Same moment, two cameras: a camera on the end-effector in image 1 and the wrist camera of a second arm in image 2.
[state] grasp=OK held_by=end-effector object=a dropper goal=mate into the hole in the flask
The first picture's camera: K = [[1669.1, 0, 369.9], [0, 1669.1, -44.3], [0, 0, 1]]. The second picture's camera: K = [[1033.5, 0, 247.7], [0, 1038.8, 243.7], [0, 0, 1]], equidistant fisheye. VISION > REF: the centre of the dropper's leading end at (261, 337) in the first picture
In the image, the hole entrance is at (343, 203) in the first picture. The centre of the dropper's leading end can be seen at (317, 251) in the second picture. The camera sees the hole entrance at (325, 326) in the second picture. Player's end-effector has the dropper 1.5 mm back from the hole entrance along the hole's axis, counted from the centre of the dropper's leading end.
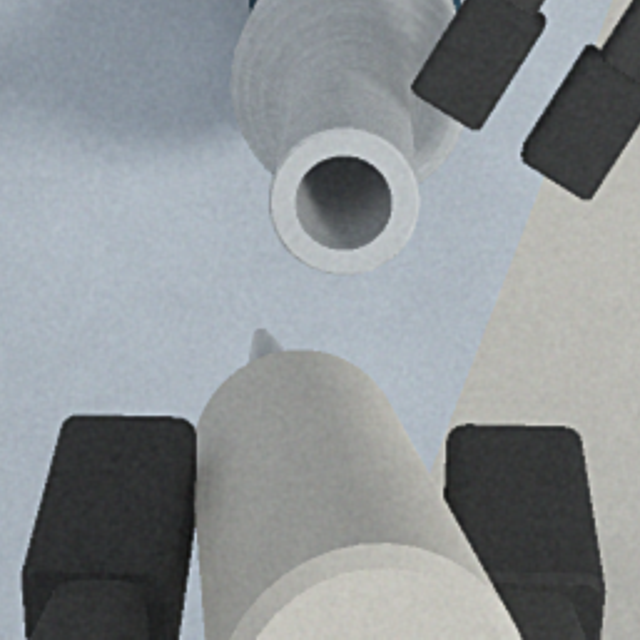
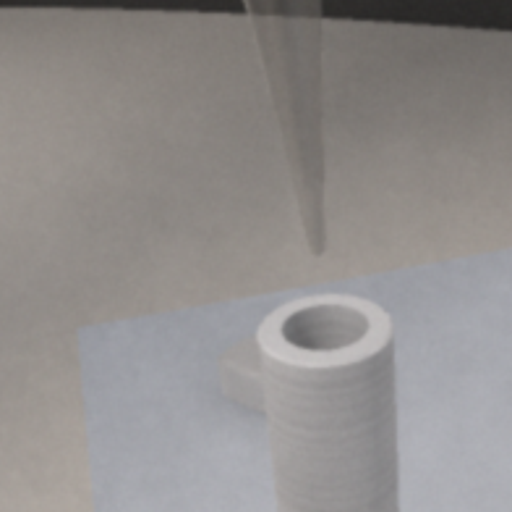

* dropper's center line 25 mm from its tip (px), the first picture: (278, 393)
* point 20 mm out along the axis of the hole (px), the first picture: (340, 256)
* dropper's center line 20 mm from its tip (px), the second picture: (300, 123)
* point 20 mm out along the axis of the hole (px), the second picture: (313, 174)
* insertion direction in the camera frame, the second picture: [0.10, 0.89, 0.44]
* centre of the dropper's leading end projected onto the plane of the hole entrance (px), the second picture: (318, 261)
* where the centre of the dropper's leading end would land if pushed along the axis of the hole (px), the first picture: (262, 332)
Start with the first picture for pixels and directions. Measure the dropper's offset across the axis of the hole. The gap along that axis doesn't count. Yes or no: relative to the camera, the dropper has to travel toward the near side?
Yes
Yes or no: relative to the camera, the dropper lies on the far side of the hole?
Yes
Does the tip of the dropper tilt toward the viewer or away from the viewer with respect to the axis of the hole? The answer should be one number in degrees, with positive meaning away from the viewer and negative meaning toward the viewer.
+8.5
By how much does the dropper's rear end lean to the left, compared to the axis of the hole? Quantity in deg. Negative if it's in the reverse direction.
-6.4
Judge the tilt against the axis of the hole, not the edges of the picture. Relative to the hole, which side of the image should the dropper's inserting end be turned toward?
Right
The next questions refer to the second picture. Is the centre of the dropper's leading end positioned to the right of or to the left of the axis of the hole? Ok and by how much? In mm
0.2 mm left
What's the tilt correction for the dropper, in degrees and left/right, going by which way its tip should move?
2.4° left
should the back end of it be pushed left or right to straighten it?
right
